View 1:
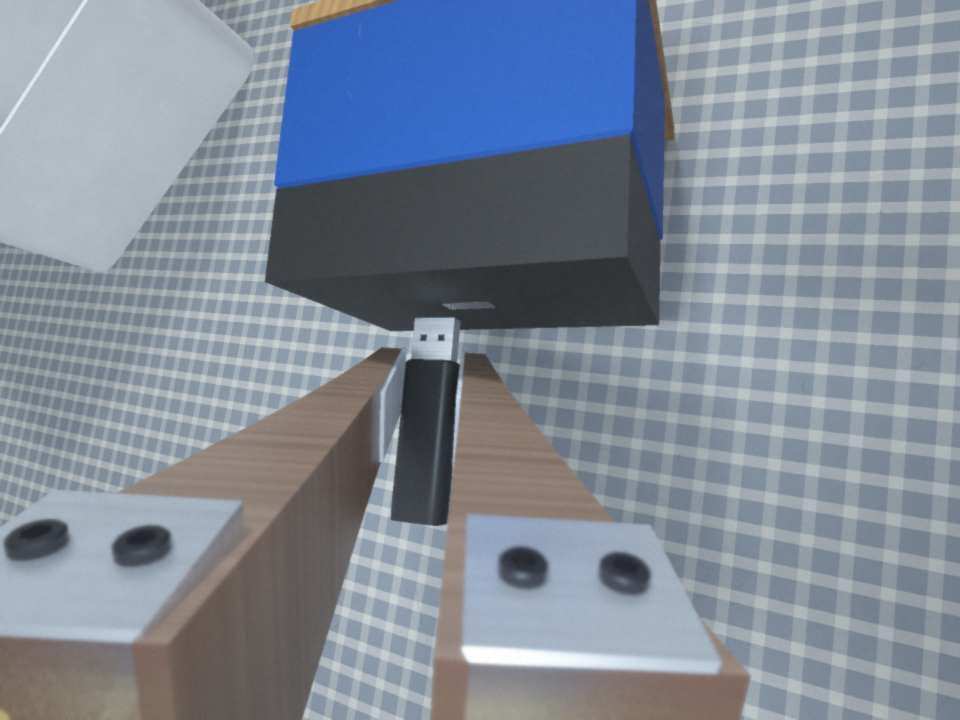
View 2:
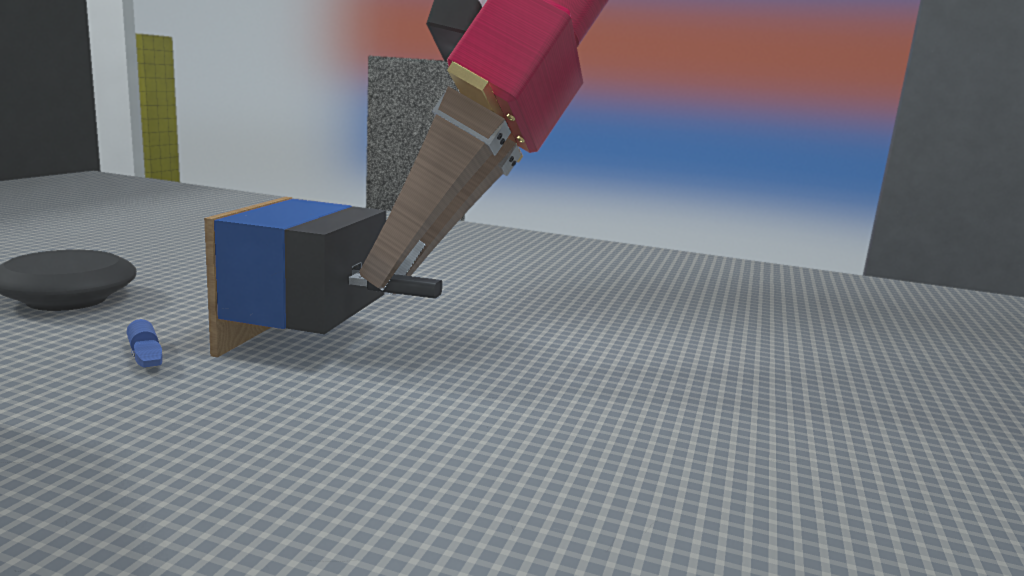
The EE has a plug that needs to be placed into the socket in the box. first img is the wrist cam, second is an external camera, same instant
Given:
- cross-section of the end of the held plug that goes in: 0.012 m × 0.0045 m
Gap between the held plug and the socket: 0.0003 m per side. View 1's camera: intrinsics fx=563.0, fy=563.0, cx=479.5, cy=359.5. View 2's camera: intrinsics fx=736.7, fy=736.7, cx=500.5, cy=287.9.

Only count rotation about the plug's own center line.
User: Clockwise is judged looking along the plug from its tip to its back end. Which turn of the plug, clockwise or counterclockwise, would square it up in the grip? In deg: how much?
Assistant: 22° counterclockwise

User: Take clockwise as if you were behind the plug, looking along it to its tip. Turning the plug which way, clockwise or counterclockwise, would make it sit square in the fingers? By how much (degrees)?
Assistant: 22° clockwise

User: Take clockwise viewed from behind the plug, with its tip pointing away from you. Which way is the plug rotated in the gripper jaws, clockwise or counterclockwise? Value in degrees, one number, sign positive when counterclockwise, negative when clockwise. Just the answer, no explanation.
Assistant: 22
